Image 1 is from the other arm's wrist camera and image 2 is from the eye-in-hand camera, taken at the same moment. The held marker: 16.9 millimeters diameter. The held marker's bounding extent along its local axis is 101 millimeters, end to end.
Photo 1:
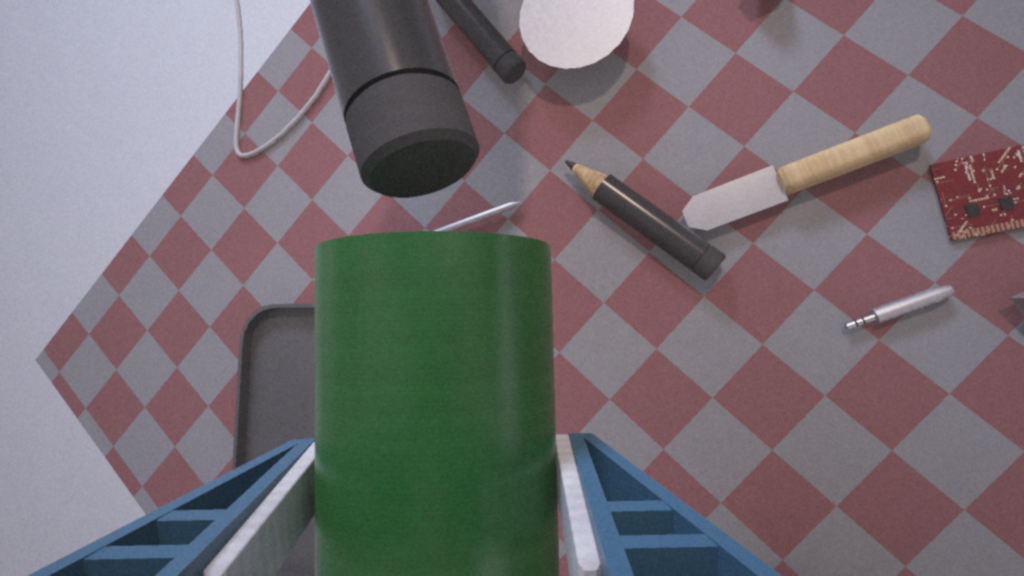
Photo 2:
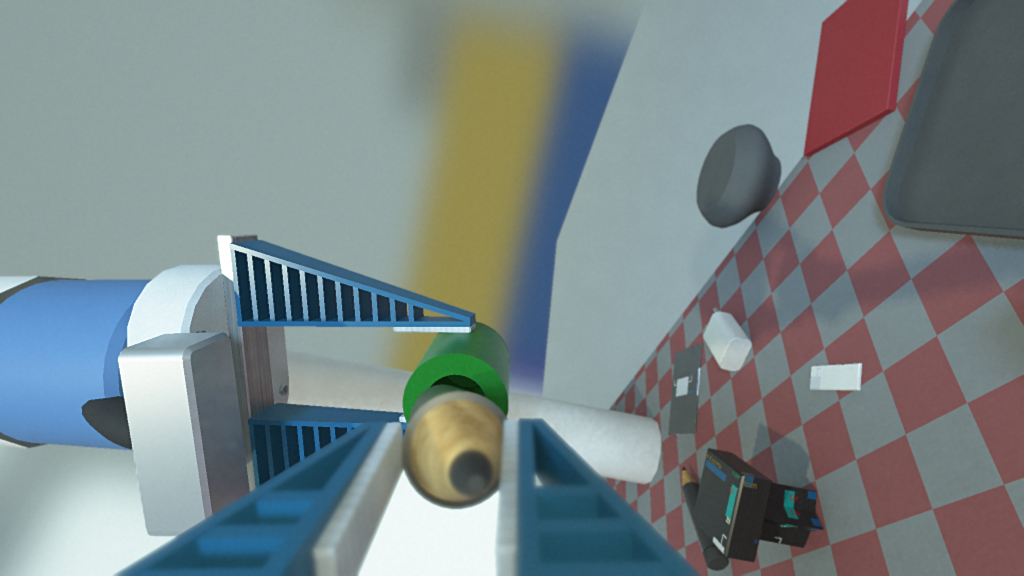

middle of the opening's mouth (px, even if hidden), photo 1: (436, 250)
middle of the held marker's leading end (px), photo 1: (423, 170)
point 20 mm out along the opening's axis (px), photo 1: (434, 112)
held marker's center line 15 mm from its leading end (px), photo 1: (394, 80)
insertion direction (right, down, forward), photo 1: [0.02, 1.00, -0.06]
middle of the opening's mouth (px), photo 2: (455, 404)
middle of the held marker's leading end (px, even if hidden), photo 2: (441, 414)
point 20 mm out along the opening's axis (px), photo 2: (447, 431)
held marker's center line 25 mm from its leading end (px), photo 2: (445, 421)
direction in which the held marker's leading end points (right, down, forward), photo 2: [-0.16, 0.16, 0.97]
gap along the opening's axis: 0.0107 m
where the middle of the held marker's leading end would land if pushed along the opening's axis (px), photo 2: (446, 401)
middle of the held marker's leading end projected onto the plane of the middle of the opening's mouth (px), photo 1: (424, 247)
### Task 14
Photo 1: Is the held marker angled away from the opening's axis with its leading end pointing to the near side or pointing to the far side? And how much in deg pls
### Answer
13° to the near side
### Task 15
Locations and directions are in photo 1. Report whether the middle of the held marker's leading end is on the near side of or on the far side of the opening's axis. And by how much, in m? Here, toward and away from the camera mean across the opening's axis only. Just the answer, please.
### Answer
0.0025 m to the near side
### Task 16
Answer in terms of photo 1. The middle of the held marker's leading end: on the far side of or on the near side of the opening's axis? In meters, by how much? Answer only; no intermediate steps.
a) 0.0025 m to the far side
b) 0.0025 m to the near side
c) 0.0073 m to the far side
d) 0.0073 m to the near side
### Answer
b
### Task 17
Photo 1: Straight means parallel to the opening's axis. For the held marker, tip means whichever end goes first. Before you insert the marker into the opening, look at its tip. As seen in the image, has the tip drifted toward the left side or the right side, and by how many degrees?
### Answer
The right side, 15 degrees
